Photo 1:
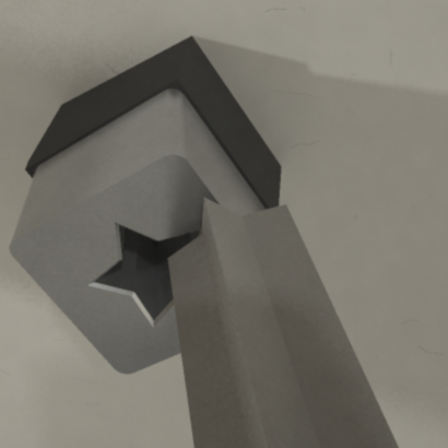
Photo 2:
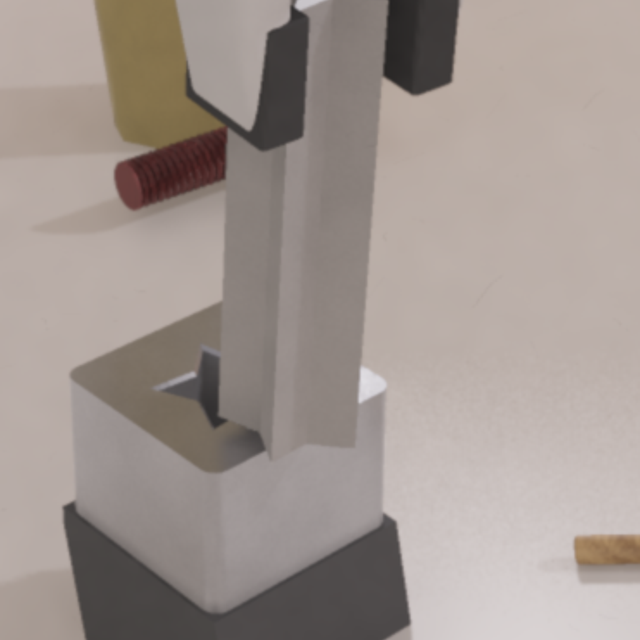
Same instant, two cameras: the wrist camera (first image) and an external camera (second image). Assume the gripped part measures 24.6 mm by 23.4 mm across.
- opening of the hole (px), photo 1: (156,273)
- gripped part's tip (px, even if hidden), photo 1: (233,243)
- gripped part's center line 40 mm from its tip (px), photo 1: (285,416)
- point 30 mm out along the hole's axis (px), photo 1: (154,394)
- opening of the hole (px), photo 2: (231,384)
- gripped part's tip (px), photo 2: (292,423)
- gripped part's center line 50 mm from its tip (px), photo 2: (305,182)
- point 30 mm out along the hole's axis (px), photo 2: (230,240)
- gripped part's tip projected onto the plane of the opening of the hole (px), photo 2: (292,427)
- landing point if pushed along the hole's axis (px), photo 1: (233,240)
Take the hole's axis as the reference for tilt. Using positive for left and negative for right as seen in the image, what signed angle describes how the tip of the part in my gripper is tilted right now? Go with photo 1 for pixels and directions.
5°
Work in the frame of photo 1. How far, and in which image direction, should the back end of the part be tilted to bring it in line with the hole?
5° to the left
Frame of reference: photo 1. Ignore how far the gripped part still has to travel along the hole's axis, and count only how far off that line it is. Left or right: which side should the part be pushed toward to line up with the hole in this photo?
left
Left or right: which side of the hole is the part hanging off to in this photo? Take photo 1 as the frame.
right
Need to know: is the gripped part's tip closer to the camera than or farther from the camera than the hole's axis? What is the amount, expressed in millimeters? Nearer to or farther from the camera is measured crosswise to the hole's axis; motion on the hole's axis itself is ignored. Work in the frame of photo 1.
closer, 7.6 mm
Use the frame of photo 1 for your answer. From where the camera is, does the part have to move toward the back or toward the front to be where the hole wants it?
back
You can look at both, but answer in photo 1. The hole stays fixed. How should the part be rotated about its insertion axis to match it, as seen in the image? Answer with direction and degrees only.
counterclockwise 5 degrees
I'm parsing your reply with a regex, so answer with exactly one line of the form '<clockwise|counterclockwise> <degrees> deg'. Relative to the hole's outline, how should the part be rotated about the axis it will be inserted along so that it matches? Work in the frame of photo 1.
counterclockwise 5 deg
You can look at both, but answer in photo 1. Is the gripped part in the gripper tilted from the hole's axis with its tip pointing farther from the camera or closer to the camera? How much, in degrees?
farther, 1°
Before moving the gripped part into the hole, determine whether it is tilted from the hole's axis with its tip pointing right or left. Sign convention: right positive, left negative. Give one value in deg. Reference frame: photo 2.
-2
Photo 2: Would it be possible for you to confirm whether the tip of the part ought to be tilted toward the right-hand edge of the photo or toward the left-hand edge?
It ought to be tilted toward the right-hand edge.
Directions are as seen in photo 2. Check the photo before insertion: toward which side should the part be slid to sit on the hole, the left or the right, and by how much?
The left, 10.8 mm
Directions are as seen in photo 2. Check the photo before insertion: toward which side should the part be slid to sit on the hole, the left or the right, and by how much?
The left, 10.8 mm
